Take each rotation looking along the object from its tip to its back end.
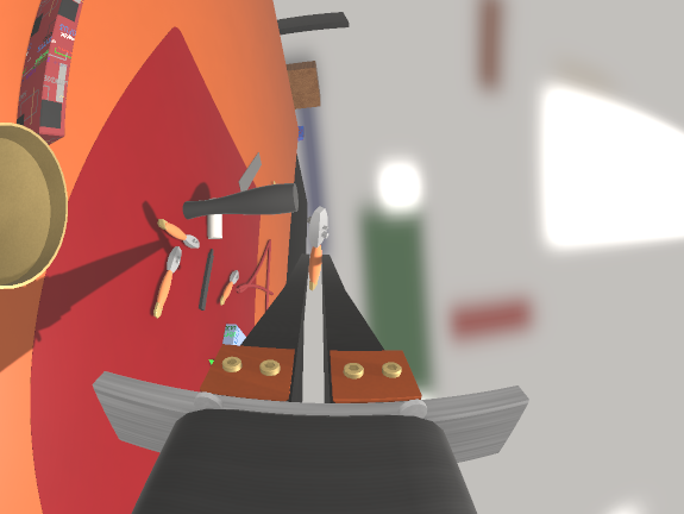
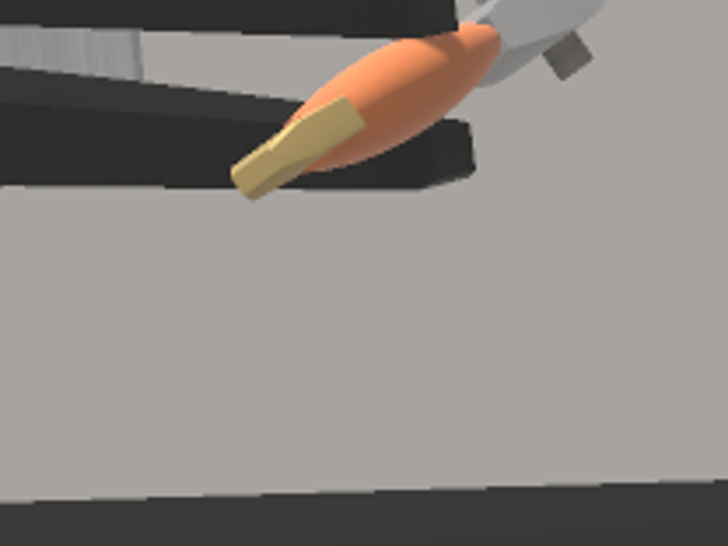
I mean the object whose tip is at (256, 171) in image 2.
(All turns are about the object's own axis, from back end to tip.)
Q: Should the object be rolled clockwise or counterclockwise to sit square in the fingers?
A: clockwise
